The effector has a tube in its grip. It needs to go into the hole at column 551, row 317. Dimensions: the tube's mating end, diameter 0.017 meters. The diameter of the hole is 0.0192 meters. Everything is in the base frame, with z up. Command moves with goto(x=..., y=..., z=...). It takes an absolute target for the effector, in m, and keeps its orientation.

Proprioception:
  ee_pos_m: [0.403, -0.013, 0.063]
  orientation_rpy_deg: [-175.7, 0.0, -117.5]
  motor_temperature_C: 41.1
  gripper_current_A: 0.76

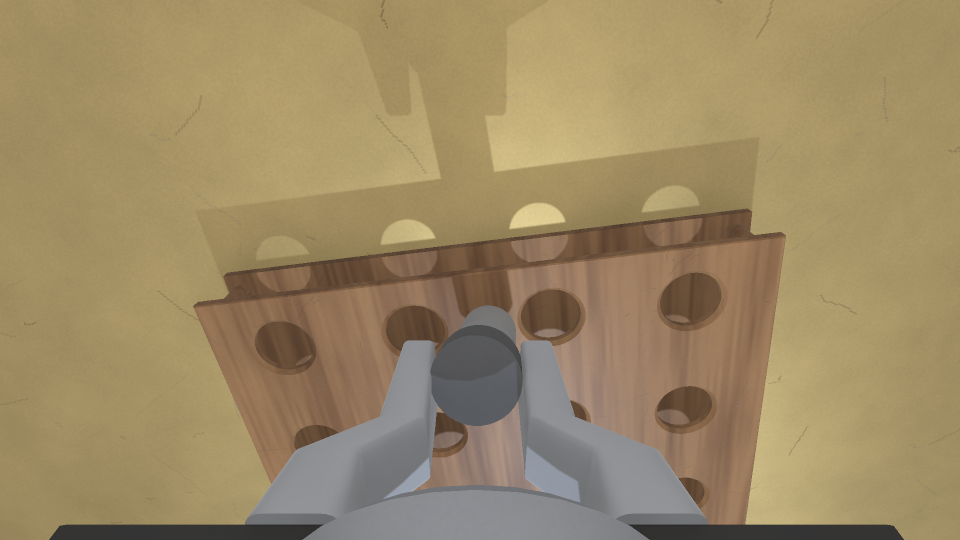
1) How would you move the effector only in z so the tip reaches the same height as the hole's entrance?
goto(x=0.403, y=-0.013, z=0.058)
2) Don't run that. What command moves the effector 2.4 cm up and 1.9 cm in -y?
goto(x=0.403, y=-0.032, z=0.087)
